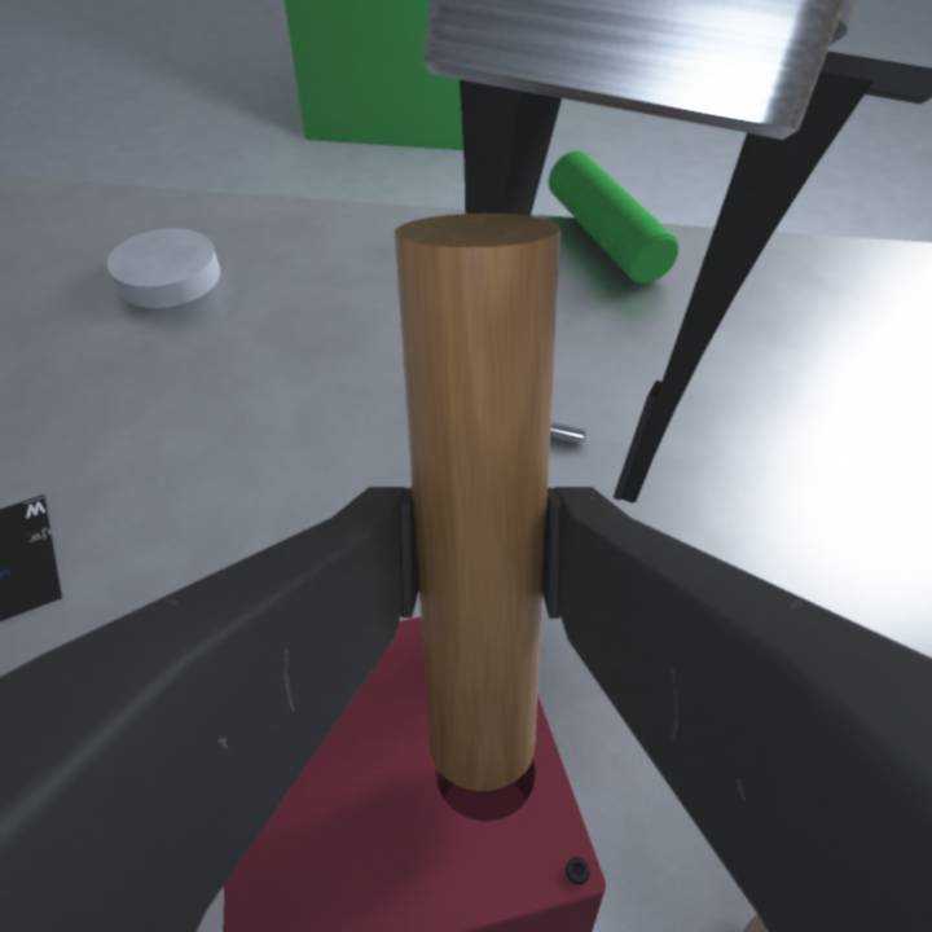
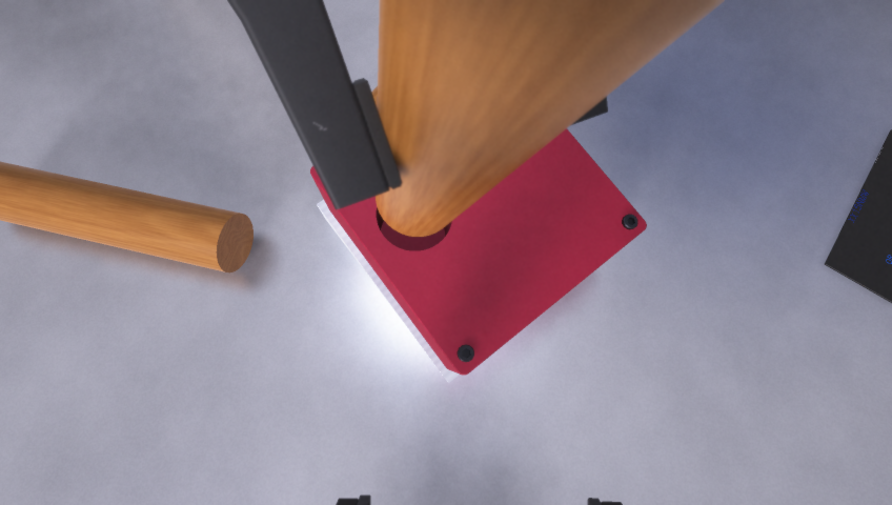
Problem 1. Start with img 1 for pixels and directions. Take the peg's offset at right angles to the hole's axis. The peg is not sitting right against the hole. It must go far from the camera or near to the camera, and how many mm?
Far from the camera, by 0.9 mm.
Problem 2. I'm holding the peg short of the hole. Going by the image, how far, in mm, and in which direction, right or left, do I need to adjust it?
0.8 mm, right
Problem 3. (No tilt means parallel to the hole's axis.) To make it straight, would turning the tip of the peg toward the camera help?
No
